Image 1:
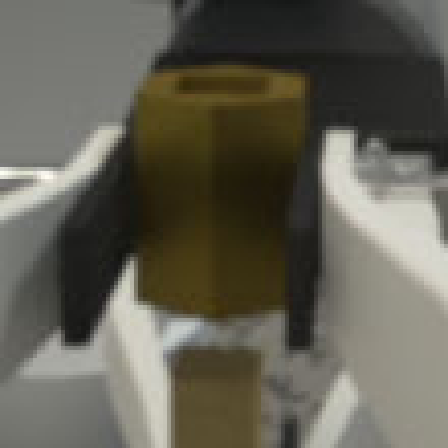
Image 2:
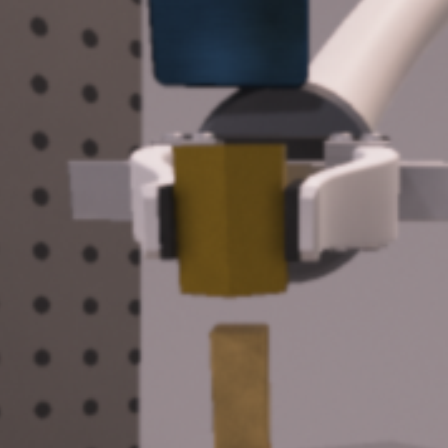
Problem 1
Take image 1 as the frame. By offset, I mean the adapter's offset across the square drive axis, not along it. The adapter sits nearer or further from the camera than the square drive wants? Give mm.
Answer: Further, 2.9 mm.
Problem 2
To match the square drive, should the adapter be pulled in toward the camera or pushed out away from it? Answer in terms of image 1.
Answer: Pulled in
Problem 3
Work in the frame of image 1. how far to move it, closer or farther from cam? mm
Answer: closer, 2.9 mm
